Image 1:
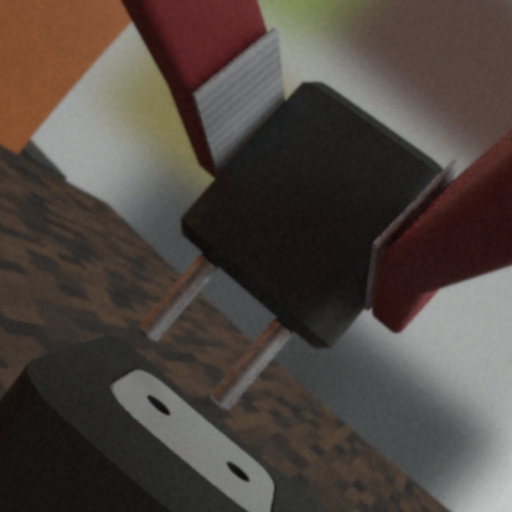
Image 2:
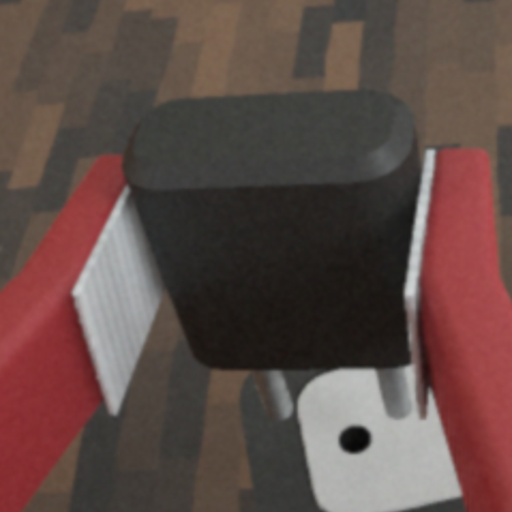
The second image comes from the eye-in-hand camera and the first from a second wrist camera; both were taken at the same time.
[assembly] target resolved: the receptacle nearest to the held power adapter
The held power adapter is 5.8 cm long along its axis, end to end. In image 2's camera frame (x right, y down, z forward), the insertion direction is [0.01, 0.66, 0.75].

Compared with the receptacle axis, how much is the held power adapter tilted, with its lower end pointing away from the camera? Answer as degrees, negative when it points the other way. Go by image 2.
-4

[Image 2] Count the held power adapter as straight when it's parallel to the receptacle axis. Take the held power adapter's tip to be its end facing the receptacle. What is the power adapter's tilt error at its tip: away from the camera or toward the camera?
The tip is off by 4° toward the camera.

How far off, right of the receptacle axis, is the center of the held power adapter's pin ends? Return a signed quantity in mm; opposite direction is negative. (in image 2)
-10.8

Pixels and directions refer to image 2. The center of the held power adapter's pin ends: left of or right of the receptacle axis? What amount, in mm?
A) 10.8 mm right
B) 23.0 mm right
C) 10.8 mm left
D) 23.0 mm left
C

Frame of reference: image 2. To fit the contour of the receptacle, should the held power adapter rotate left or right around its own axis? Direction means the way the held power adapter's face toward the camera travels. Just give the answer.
Right

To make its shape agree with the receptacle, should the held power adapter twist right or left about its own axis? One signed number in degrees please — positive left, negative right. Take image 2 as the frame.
-16

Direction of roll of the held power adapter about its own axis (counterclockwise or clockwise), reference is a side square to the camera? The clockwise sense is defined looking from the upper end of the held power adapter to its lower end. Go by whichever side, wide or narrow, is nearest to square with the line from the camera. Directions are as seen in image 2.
Clockwise
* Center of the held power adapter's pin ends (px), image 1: [181, 368]
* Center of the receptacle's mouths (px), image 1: [198, 439]
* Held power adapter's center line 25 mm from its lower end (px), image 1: [268, 266]
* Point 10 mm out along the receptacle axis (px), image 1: [232, 399]
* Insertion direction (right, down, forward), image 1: [-0.65, 0.76, -0.10]
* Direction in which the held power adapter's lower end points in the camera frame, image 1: [-0.64, 0.75, -0.17]
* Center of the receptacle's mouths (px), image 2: [412, 426]
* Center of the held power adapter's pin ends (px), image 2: [338, 410]
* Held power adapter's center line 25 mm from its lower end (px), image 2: [309, 305]
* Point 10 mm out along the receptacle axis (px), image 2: [405, 392]
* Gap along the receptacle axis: 8.0 mm
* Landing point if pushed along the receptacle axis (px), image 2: [346, 437]
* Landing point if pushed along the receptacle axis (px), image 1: [154, 399]
